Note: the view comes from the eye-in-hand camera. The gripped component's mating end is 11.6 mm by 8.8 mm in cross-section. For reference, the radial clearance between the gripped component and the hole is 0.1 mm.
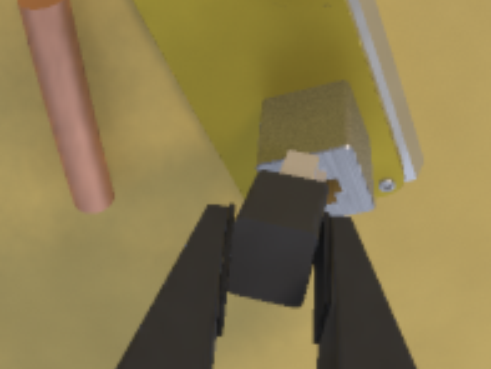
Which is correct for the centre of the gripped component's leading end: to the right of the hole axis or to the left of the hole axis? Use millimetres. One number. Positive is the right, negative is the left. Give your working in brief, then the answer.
Tip at (300,176), hole at (317,189)
Gap along the axis ≈ 9.0 mm
Pushed straight in, it lands at (300,146)
Its miss has a component of 16.8 px to the left
Scale that way ≈ 4.36 px/mm
Offset = 16.8 / 4.36 = 3.9 mm
=> -3.9

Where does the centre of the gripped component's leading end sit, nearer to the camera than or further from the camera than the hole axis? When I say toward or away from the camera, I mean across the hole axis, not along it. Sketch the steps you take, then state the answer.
Tip at (300,176), hole at (317,189)
Gap along the axis ≈ 9.0 mm
Pushed straight in, it lands at (300,146)
Its miss has a component of 42.8 px nearer to the camera
Scale that way ≈ 2.99 px/mm
Offset = 42.8 / 2.99 = 14.3 mm
=> nearer

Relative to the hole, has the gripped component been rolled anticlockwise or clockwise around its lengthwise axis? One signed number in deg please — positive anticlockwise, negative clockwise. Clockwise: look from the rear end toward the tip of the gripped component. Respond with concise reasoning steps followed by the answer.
Across its tip, its midline runs from (280,172) to (320,180)
Matched to the hole, that would run from (280,180) to (319,172)
So it's rolled about 25° clockwise
=> -25

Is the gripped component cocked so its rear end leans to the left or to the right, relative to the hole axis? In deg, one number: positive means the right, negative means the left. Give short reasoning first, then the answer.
Tip at (300,176)
30 mm back along its center line: (273,252)
If it were straight, that would be at (296,294)
The difference has a component of 23.0 px to the left
At about 5.56 px/mm, that's 23.0 / 5.56 = 4.1 mm
Its rear end leans asin(4.1 / 30) = 8° that way, so its tip points to the right
=> -8

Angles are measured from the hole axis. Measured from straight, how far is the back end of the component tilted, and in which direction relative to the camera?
20°, toward the camera

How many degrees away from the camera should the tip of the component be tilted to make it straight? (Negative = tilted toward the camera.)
-20°
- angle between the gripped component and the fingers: 22 degrees
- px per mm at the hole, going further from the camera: 2.8
